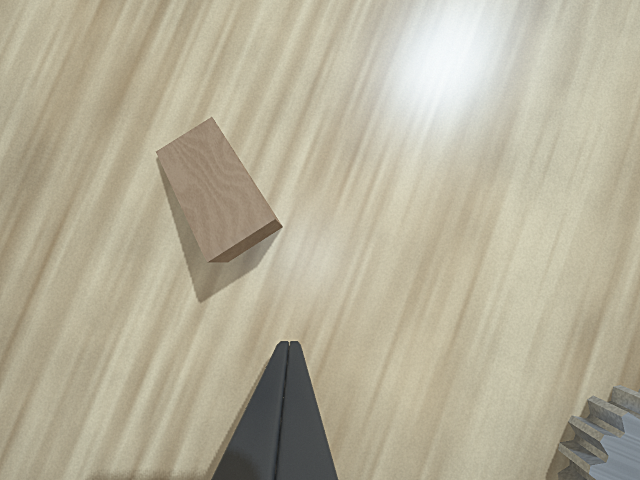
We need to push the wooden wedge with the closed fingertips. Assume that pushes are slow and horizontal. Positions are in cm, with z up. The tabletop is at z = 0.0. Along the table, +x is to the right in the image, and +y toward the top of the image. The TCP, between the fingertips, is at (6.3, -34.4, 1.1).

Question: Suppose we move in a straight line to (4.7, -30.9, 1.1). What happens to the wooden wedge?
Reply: It slides along with almost no turn.

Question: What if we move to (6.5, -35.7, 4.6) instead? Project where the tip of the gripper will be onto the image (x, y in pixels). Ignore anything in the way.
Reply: (282, 442)

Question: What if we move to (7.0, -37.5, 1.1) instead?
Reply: (311, 446)
